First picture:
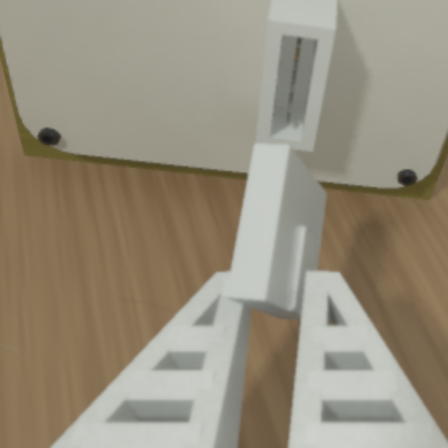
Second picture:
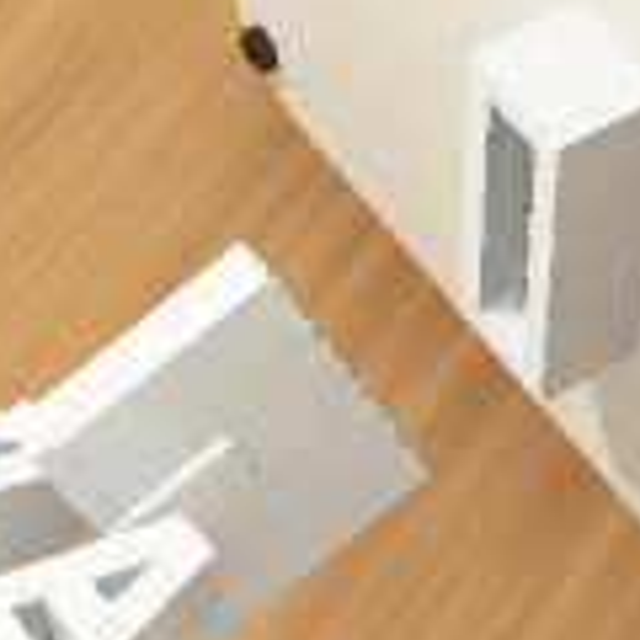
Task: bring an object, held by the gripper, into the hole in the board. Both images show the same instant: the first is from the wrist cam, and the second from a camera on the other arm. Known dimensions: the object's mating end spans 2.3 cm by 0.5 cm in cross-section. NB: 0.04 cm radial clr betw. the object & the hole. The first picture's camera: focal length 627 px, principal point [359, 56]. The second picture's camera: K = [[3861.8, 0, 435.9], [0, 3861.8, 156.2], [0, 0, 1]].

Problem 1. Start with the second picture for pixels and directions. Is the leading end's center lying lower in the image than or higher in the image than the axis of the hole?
Lower
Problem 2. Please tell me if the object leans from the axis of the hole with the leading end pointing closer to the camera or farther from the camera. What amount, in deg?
Closer, 21 degrees
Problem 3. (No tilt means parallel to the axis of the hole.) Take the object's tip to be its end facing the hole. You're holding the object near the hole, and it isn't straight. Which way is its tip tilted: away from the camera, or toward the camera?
toward
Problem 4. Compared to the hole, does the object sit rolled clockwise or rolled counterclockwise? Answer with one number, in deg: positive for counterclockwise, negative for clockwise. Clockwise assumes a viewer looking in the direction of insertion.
19
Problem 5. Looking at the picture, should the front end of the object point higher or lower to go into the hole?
lower
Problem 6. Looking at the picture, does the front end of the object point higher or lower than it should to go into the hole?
higher
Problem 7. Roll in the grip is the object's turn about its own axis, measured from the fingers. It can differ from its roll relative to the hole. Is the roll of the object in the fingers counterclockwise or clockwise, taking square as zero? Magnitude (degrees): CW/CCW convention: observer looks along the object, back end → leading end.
Counterclockwise, 10 degrees
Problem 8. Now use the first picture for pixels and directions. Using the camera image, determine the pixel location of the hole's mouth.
[292, 91]
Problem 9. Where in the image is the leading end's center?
[294, 169]
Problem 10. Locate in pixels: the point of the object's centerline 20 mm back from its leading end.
[273, 309]
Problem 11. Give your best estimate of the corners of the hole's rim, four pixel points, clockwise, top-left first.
[282, 34], [318, 39], [301, 141], [269, 137]
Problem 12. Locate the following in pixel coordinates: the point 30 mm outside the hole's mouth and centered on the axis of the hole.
[273, 245]
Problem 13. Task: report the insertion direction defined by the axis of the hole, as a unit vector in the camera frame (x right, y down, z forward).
[0.00, -0.63, 0.77]
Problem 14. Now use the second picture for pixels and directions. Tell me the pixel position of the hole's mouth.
[505, 233]
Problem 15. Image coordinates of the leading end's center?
[339, 358]
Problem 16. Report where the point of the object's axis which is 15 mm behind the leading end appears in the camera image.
[169, 494]
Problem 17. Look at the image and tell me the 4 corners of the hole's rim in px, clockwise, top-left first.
[488, 97], [536, 150], [522, 362], [478, 311]
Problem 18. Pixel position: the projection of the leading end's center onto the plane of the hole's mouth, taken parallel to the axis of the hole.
[519, 265]
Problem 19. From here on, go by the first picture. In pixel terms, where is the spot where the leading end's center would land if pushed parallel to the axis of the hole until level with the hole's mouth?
[301, 100]
